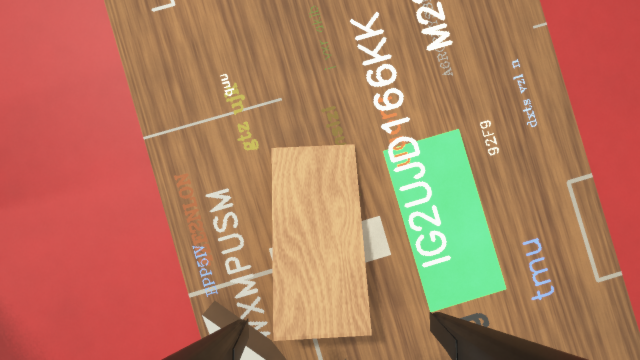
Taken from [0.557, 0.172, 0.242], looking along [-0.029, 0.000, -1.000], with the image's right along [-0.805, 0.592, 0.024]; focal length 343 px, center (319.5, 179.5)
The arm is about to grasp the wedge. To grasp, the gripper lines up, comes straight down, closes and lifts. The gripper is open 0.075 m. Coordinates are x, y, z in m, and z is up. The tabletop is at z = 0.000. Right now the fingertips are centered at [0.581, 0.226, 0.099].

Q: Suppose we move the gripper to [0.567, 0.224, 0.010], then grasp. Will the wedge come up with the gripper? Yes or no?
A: No
